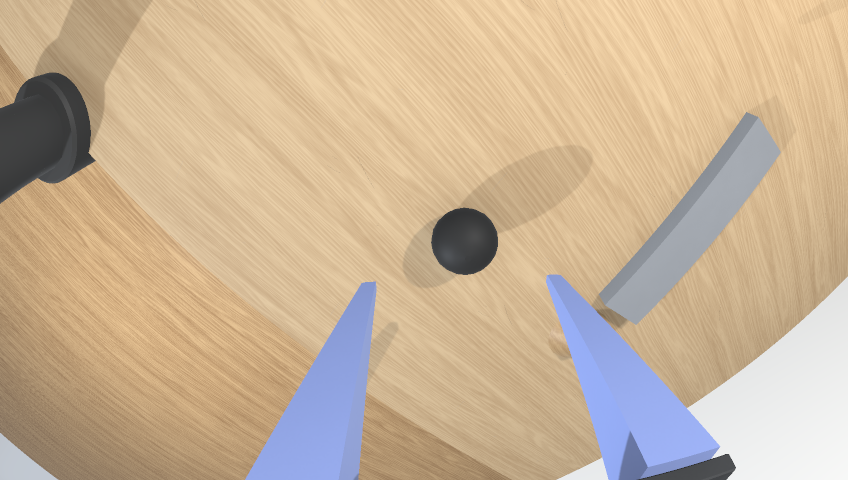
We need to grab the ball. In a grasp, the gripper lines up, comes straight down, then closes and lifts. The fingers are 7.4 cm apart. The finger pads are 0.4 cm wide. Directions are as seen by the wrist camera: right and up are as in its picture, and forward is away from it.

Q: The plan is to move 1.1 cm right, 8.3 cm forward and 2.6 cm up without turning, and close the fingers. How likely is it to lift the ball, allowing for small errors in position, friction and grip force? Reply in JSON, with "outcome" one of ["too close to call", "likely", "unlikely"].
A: {"outcome": "too close to call"}

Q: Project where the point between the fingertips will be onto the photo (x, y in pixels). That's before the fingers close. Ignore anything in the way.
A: (467, 227)
